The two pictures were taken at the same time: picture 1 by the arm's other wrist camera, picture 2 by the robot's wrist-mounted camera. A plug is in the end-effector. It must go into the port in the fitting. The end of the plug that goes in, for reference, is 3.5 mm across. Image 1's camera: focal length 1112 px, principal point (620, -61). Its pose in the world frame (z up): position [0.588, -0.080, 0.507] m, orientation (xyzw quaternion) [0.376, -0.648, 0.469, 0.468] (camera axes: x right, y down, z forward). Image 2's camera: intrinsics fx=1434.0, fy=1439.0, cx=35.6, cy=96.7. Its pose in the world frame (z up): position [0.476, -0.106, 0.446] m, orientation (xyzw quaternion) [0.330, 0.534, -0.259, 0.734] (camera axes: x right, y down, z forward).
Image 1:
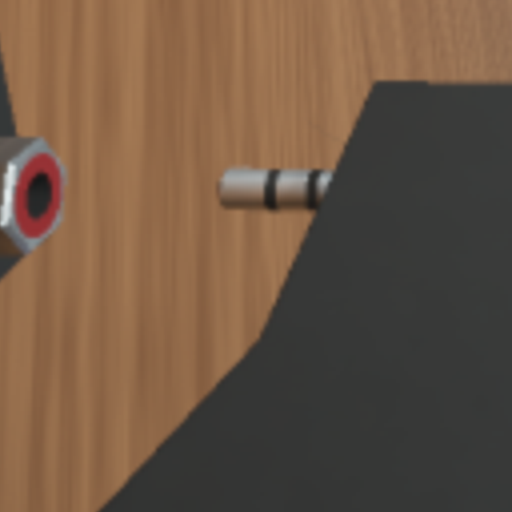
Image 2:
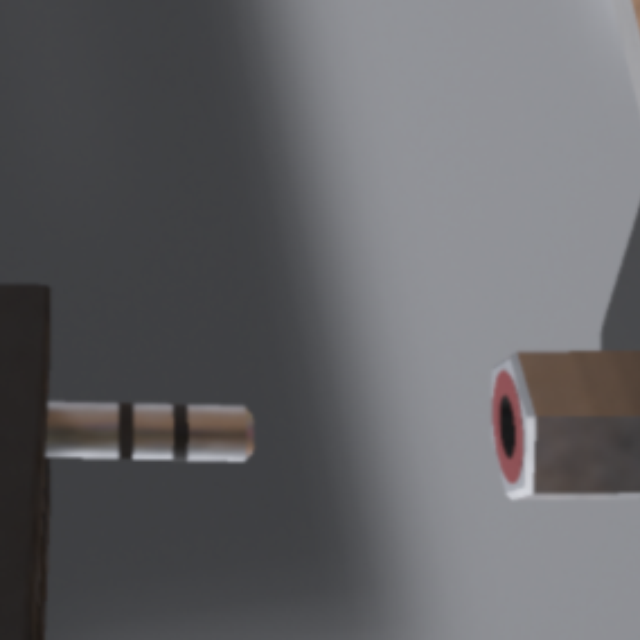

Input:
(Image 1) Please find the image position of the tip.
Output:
(222, 188)
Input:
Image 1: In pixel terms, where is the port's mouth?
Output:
(38, 195)
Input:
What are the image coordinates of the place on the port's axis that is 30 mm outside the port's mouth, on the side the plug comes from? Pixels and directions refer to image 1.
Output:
(380, 193)
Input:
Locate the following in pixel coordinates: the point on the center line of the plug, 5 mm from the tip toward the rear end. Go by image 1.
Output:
(280, 190)
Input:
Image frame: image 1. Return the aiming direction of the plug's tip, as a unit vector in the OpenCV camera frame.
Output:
[-1.00, -0.01, 0.04]
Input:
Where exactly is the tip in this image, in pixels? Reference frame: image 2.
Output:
(251, 433)
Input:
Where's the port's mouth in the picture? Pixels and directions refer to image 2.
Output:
(507, 426)
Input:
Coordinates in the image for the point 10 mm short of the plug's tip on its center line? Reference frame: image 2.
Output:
(97, 430)
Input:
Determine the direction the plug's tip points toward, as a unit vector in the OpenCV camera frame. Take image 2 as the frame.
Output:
[1.00, 0.01, -0.04]
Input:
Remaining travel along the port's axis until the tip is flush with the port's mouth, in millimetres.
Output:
16.3 mm
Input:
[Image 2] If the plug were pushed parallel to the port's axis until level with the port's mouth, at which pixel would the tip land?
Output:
(506, 431)
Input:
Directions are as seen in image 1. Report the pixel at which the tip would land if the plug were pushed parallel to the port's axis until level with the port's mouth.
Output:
(37, 189)
